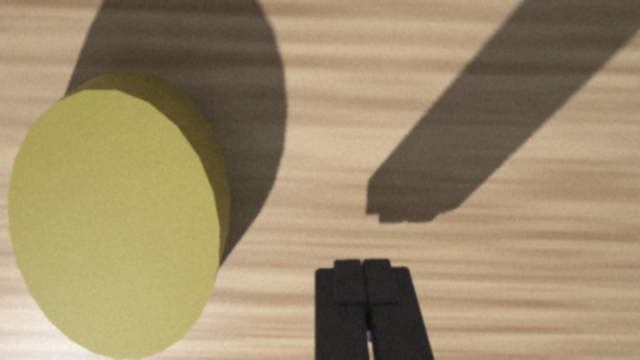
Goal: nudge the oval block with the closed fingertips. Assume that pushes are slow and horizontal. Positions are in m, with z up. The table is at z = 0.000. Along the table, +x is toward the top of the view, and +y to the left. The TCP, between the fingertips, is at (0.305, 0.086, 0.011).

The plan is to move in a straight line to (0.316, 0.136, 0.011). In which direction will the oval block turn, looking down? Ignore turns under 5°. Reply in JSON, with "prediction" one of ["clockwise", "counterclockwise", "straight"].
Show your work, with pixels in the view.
The push goes from (361, 278) to (162, 244).
In the view, it goes mostly left.
The center of mass is at (127, 228). Projected to the push's height, it's at (122, 236).
The push's line passes through the center of mass.
Pushing left, through the center of mass, slides it with almost no turn.
Answer: {"prediction": "straight"}

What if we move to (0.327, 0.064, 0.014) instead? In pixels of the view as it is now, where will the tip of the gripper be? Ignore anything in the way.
(462, 213)

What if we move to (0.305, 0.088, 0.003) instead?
(350, 259)

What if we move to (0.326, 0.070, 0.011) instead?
(430, 209)
